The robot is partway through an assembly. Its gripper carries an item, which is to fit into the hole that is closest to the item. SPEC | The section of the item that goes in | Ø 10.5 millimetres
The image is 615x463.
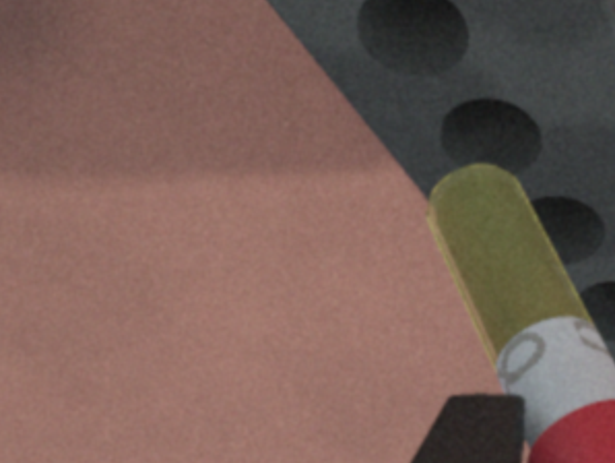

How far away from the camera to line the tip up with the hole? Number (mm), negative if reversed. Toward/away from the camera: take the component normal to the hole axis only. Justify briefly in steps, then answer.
Tip at (472, 199), hole at (490, 139)
Gap along the axis ≈ 12.7 mm
Pushed straight in, it lands at (480, 125)
Its miss has a component of 12.5 px toward the camera
Scale that way ≈ 6.86 px/mm
Offset = 12.5 / 6.86 = 1.8 mm
So: +1.8
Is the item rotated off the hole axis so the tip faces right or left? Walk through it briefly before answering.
Tip at (472, 199)
30 mm back along its center line: (570, 402)
If it were straight, that would be at (447, 416)
The difference has a component of 121.3 px right
At about 10.88 px/mm, that's 121.3 / 10.88 = 11.1 mm
Its tail end leans asin(11.1 / 30) = 22° that way, so its tip points left
So: left
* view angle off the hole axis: 39°
